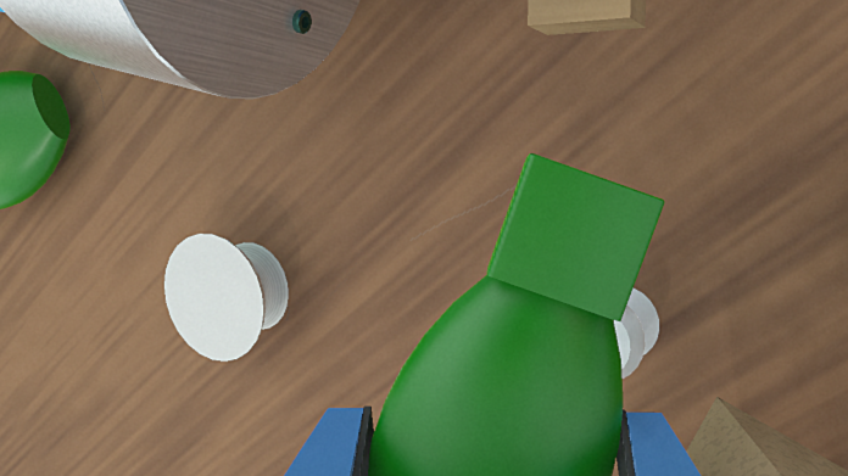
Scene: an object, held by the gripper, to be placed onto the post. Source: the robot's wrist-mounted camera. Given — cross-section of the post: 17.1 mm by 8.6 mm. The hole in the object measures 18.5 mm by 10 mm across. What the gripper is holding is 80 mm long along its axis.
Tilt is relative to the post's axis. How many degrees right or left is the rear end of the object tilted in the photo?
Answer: 18° left.
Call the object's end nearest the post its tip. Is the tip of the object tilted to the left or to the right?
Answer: The tip is tilted to the right.
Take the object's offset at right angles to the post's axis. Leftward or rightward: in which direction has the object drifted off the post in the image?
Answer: Rightward
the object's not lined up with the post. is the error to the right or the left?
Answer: to the right
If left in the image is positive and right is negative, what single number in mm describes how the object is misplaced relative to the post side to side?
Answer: -2 mm
